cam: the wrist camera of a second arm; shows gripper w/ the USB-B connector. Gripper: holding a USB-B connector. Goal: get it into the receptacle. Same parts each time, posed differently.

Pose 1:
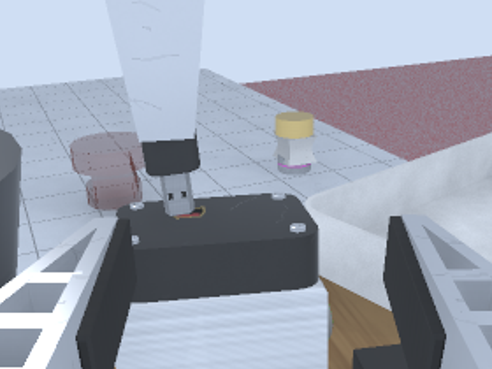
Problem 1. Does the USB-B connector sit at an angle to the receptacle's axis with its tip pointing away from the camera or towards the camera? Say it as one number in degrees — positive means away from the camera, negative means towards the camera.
+4
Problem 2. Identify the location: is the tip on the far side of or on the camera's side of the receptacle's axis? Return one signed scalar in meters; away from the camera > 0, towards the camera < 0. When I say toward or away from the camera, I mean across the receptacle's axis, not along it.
0.000
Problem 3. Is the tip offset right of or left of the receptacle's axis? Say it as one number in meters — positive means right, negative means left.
-0.002
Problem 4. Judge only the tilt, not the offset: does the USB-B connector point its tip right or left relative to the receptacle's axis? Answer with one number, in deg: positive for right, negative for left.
+5
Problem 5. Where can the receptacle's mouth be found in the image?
(188, 212)
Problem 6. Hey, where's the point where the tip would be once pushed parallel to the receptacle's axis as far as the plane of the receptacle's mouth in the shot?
(180, 213)

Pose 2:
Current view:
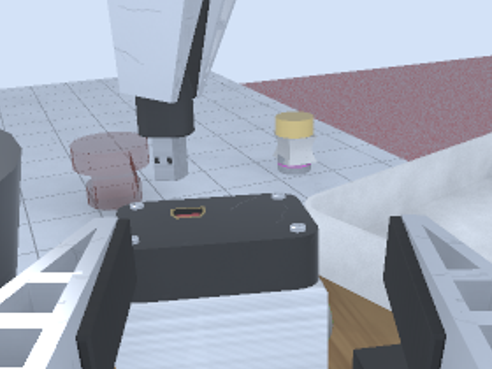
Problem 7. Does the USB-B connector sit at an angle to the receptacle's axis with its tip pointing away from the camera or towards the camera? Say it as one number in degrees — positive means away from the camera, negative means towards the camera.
0
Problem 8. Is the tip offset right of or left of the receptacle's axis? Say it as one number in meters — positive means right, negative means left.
-0.004
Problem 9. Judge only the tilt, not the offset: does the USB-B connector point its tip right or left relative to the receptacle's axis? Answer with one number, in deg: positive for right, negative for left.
0
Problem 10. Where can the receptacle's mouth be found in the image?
(188, 212)
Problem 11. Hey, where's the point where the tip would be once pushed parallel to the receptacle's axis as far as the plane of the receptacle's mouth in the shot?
(172, 213)

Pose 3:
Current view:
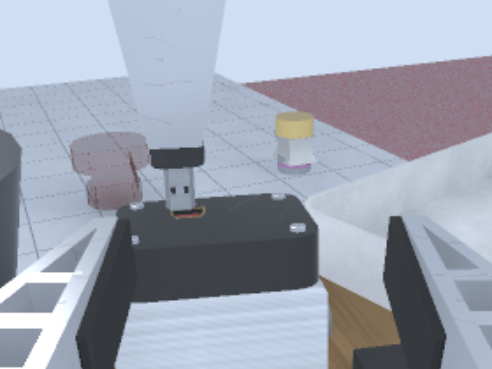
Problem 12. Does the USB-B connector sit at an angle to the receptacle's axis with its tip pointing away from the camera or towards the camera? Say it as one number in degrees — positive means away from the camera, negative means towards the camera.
0
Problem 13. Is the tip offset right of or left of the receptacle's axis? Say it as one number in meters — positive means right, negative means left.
-0.002
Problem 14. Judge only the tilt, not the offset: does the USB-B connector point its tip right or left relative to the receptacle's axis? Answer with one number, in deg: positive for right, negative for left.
0
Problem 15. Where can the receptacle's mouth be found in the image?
(188, 212)
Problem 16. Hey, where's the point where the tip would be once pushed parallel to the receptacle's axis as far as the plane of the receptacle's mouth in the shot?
(181, 213)
